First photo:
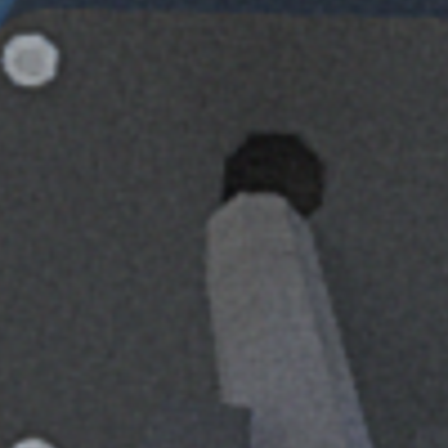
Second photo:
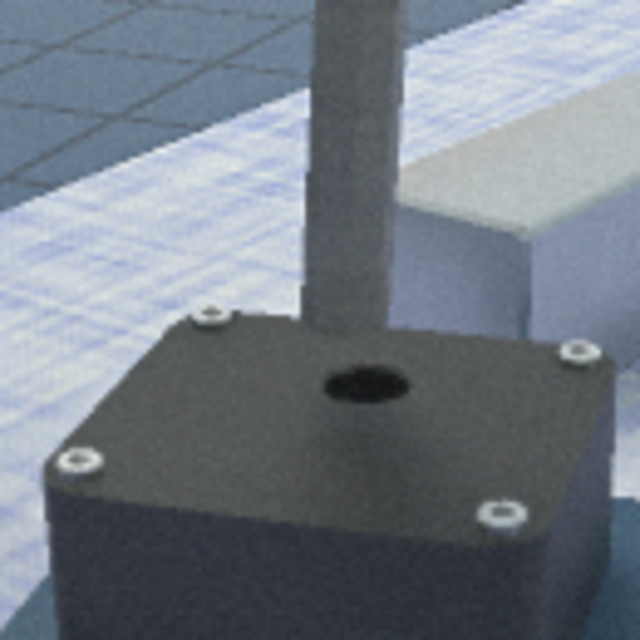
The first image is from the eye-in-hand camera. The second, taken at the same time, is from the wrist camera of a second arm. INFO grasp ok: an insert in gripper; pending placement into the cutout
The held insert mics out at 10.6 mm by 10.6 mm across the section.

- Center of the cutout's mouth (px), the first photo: (273,184)
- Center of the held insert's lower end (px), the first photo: (256,242)
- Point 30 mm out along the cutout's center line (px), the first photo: (275,278)
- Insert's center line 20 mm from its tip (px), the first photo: (270,311)
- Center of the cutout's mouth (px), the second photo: (366,383)
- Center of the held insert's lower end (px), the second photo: (344,320)
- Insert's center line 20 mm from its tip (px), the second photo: (352,174)
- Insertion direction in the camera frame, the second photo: [-0.02, 0.93, 0.37]
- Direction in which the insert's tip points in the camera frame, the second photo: [-0.08, 0.92, 0.38]
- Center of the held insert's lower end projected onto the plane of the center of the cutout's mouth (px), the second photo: (346,391)
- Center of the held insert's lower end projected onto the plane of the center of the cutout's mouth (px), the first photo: (256,212)
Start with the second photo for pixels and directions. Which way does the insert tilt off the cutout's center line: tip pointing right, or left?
Left
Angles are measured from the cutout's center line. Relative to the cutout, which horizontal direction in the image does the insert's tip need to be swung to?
Right
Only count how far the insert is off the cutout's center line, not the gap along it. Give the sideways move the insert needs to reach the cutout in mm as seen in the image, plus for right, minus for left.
+2.6 mm
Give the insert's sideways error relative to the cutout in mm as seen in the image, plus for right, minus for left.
-2.6 mm
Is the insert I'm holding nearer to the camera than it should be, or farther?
It's nearer than it should be.
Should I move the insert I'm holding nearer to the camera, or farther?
I should move it farther.
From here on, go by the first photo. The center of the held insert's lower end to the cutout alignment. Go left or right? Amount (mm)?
1.9 mm right
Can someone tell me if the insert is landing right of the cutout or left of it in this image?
It's landing left of it.
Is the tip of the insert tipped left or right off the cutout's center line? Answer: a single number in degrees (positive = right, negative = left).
-4
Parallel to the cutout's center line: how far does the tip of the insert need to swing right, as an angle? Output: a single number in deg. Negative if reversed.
+4
